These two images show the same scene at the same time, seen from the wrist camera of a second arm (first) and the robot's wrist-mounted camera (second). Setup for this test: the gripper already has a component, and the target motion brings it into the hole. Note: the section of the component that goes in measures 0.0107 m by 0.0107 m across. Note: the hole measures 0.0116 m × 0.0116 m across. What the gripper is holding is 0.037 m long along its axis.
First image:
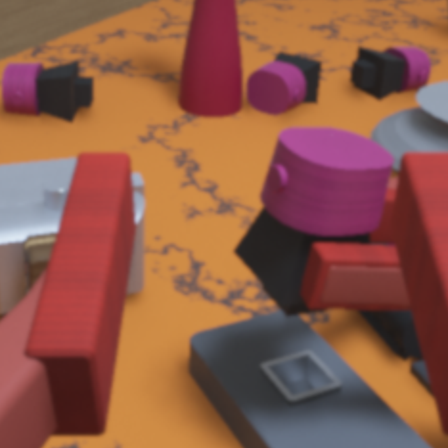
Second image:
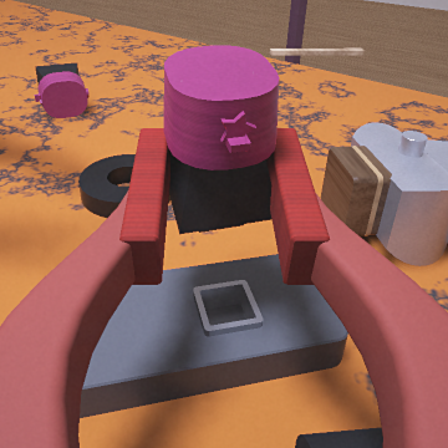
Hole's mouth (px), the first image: (300, 374)
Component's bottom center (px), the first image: (294, 300)
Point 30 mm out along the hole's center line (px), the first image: (313, 266)
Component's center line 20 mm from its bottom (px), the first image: (316, 220)
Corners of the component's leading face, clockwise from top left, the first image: (263, 290), (301, 285), (326, 311), (286, 316)
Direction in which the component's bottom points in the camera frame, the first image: [-0.19, 0.88, 0.44]
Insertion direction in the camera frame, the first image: [-0.06, 0.88, 0.47]
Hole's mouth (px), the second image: (226, 303)
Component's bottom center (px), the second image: (215, 213)
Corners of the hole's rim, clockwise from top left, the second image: (199, 290), (242, 283), (256, 317), (210, 325)
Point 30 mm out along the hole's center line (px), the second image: (233, 204)
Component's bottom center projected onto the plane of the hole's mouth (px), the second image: (212, 288)
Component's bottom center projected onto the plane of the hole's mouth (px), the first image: (285, 386)

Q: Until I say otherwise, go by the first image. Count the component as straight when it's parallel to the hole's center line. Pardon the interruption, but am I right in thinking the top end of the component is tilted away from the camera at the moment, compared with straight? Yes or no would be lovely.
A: Yes

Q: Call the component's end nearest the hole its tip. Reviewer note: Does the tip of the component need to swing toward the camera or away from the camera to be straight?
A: The tip needs to swing 2° away from the camera.

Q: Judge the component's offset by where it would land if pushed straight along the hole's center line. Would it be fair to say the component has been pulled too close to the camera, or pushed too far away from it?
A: pulled

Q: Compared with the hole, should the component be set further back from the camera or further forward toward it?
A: Further back

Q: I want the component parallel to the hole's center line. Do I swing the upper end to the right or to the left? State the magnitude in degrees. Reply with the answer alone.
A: 8° left

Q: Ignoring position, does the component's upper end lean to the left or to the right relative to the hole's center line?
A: Right

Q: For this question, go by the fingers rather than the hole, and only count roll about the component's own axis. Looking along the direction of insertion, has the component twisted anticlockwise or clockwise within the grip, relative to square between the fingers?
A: anticlockwise

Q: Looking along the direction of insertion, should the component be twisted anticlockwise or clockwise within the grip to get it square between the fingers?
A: clockwise
